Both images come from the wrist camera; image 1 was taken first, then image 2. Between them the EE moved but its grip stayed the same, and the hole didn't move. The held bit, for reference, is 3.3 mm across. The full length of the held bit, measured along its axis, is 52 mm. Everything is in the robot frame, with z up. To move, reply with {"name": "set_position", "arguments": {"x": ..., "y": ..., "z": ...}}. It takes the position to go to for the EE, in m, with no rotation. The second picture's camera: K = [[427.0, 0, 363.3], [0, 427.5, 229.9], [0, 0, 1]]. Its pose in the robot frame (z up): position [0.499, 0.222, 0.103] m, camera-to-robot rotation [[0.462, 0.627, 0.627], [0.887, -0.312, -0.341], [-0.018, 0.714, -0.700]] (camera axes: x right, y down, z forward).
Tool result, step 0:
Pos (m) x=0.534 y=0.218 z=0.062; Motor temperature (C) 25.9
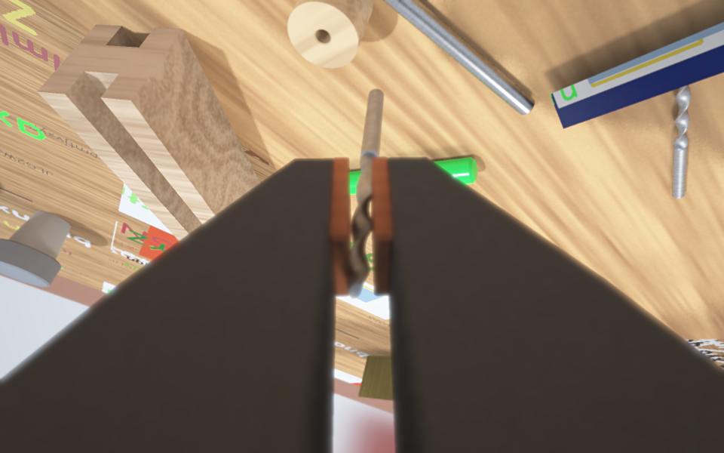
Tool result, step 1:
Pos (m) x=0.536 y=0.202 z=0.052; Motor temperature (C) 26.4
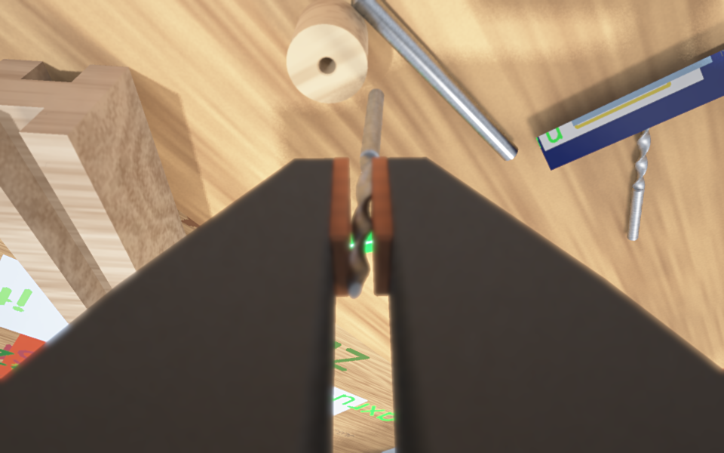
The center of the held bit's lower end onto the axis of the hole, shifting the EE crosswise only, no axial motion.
{"name": "set_position", "arguments": {"x": 0.527, "y": 0.195, "z": 0.052}}
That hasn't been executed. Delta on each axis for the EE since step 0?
x=0.002 y=-0.016 z=-0.010
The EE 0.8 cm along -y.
{"name": "set_position", "arguments": {"x": 0.536, "y": 0.194, "z": 0.052}}
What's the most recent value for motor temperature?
26.4 C
